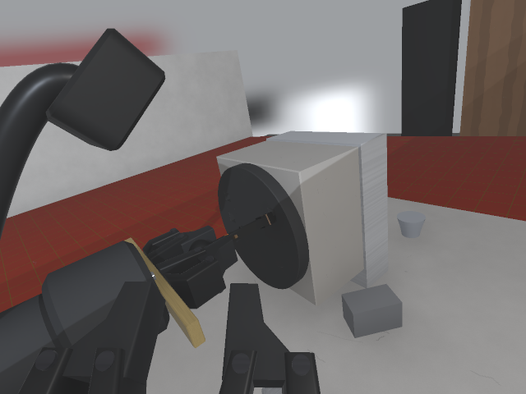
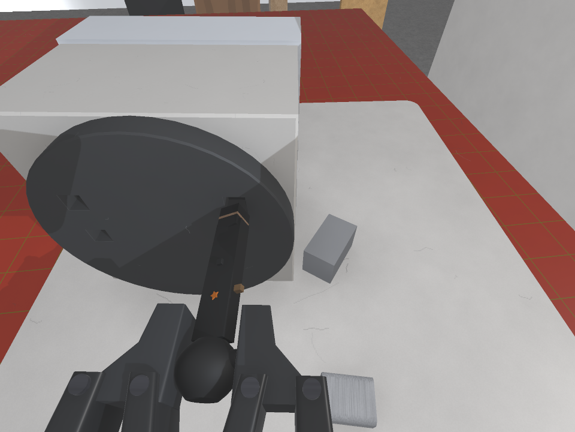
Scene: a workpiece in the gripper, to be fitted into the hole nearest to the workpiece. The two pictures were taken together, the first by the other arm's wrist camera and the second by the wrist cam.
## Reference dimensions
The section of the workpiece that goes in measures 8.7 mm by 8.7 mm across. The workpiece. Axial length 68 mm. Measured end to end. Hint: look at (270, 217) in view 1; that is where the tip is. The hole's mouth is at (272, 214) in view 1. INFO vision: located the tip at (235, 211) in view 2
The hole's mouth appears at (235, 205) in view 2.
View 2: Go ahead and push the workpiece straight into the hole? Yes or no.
No. Turn the workpiece 25° clockwise, as seen from its rear end. Shift the workpiece 0.7 mm to the left and 2.1 mm toward the viewer. Then slide it straight in.
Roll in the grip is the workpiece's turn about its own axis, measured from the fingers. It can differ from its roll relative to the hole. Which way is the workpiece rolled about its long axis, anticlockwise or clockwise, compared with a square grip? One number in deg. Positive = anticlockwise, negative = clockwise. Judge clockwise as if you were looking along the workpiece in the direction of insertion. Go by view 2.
25
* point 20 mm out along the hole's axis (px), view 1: (251, 224)
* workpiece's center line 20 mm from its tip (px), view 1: (250, 227)
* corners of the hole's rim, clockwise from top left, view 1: (267, 207), (274, 210), (276, 220), (269, 217)
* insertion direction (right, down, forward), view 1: [0.78, -0.35, 0.52]
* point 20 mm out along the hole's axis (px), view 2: (228, 243)
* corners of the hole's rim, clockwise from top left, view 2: (222, 197), (244, 197), (247, 212), (226, 212)
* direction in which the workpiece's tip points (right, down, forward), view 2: [0.02, -0.75, 0.66]
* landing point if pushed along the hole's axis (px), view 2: (236, 208)
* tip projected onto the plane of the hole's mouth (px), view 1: (272, 216)
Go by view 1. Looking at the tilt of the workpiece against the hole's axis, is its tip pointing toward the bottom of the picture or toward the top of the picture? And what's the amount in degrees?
0°
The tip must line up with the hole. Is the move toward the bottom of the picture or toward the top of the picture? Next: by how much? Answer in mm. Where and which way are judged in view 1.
2.0 mm up
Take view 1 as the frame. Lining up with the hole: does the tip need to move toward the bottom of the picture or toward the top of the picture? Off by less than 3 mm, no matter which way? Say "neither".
neither
